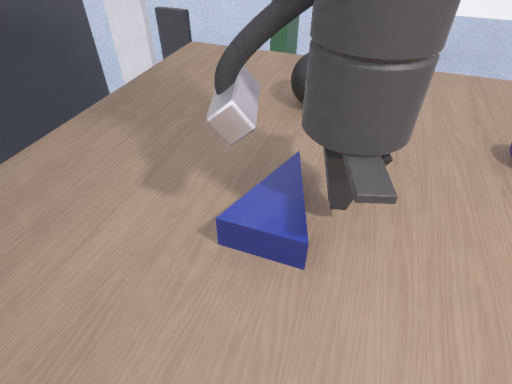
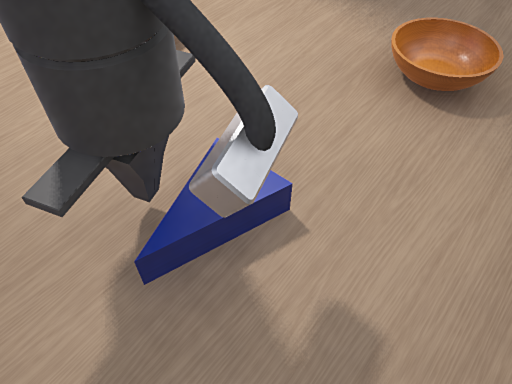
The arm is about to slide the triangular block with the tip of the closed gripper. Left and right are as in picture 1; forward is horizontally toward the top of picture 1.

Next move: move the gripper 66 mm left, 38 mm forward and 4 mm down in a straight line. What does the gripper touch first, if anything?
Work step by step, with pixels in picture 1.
Path of the gripper's tip: [336, 205] to [254, 178]
Height above the table: 13 mm to 9 mm
After 22 mm, a finger hits the triangular block at [301, 181].
Answer: The triangular block
